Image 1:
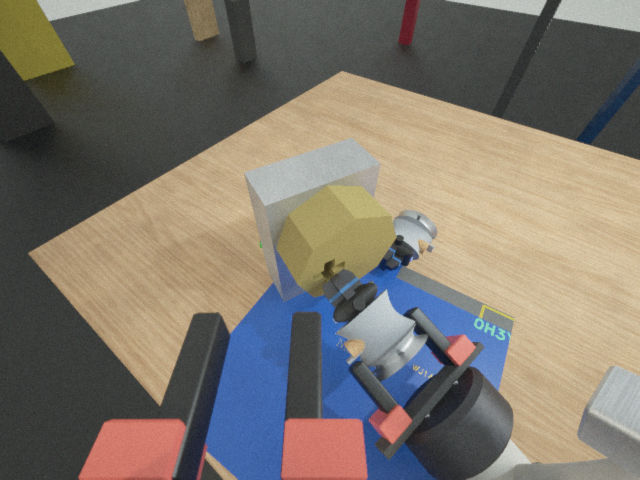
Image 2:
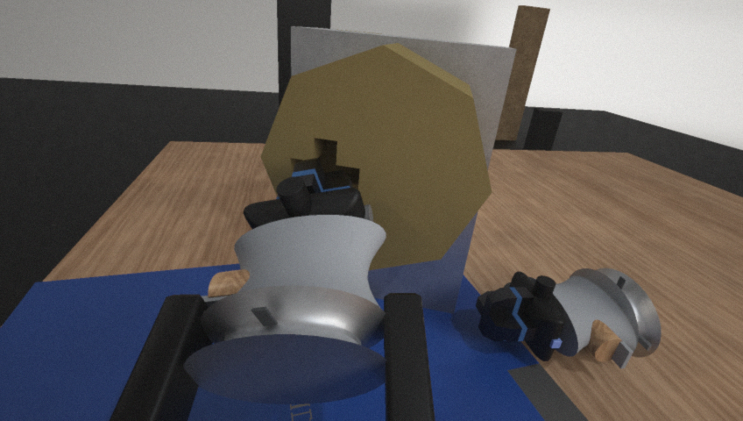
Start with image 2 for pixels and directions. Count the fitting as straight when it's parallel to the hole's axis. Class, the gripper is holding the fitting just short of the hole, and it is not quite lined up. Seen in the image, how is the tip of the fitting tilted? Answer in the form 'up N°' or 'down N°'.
up 19°
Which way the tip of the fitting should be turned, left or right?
It should be turned to the right.
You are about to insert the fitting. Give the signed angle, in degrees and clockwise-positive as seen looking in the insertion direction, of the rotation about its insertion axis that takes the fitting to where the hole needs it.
+15°
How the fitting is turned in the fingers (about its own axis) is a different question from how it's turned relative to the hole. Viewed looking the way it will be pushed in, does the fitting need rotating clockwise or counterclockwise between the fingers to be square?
clockwise
